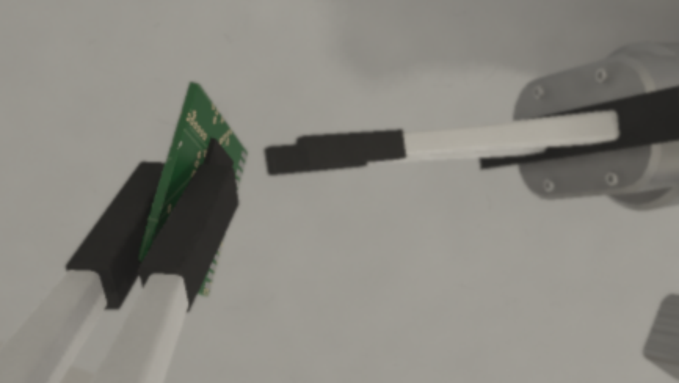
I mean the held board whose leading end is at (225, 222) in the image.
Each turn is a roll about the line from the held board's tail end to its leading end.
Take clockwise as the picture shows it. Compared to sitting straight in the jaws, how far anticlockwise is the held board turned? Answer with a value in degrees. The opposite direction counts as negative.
-9
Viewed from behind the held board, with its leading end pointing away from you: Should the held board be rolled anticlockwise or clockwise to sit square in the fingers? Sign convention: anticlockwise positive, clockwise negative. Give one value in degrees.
9
